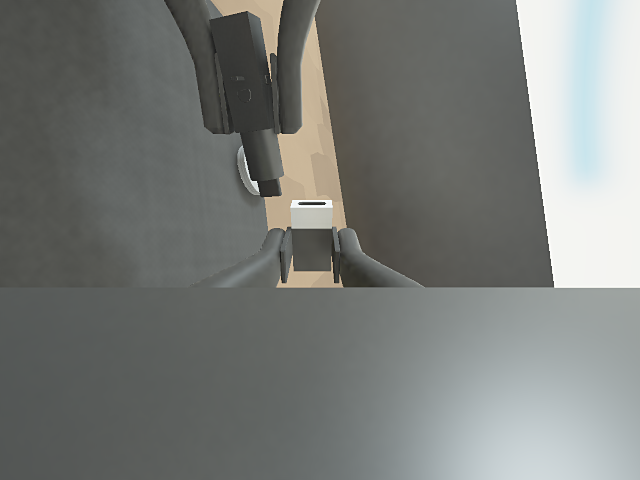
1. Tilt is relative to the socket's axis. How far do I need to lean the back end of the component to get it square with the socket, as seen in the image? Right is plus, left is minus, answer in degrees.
7°

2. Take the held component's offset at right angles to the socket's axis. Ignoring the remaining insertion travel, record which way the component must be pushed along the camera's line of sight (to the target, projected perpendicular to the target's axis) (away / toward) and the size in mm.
Toward, 3.0 mm

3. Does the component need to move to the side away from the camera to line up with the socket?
No

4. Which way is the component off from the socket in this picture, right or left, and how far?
Left, 13.2 mm
